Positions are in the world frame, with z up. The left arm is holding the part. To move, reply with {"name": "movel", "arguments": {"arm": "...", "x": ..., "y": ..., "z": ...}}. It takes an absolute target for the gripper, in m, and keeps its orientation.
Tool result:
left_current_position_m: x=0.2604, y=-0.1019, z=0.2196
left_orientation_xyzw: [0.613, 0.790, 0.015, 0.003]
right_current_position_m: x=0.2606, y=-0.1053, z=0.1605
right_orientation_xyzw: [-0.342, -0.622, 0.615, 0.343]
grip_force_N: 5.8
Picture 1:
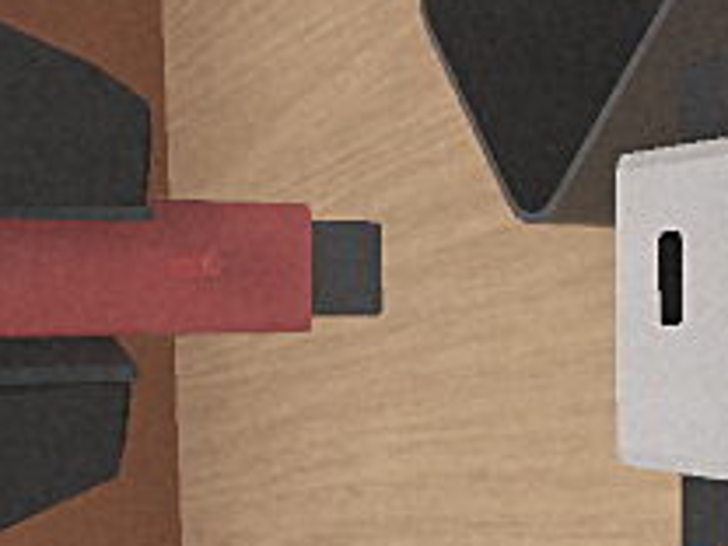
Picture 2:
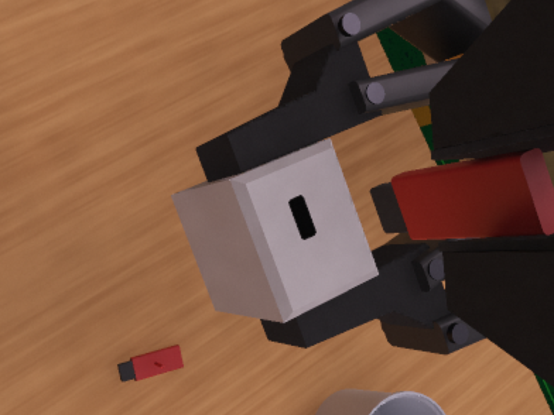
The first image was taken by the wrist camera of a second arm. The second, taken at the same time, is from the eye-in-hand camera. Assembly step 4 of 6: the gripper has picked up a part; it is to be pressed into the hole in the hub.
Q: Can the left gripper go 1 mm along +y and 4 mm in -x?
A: {"name": "movel", "arguments": {"arm": "left", "x": 0.2564, "y": -0.1009, "z": 0.2196}}
